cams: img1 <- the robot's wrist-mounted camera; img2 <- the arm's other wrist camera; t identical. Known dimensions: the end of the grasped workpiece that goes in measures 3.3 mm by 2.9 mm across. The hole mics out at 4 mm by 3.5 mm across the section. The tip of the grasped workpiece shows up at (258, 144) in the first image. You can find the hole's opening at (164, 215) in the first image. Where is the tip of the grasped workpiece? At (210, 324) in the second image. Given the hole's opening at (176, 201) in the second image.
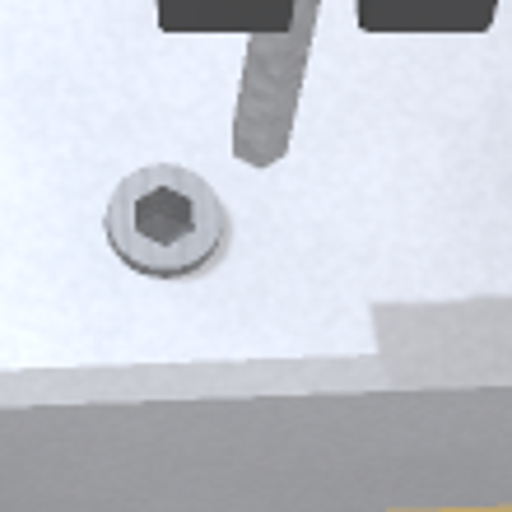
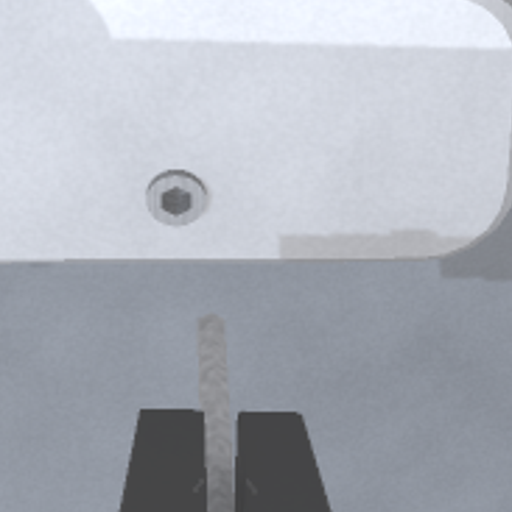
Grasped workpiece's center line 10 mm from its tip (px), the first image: (277, 54)
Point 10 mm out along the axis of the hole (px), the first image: (174, 144)
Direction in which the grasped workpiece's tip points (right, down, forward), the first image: [-0.03, 0.41, 0.91]
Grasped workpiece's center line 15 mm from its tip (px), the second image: (214, 409)
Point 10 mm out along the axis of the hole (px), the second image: (175, 249)
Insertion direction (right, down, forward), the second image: [0.02, -0.44, 0.90]
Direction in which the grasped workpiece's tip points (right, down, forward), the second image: [0.00, -0.40, 0.91]
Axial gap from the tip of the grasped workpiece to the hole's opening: 18.4 mm
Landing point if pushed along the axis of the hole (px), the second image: (209, 231)
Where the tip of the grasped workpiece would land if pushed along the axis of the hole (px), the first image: (232, 276)

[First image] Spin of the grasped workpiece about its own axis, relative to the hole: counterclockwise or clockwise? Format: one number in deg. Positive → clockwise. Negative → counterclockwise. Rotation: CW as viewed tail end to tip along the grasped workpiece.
2

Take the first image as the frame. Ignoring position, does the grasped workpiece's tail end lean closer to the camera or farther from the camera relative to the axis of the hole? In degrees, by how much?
2° farther

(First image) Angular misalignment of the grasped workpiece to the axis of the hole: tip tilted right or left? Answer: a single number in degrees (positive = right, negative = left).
0

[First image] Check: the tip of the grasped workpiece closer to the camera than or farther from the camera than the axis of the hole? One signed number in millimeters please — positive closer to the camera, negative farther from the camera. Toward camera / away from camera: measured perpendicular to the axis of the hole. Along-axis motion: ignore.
3.2

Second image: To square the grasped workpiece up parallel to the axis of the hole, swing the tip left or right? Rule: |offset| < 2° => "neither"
neither

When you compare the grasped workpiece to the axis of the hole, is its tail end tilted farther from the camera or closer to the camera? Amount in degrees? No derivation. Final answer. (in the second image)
2° closer

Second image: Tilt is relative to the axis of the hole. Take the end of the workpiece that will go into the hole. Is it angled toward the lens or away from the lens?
Away from the lens
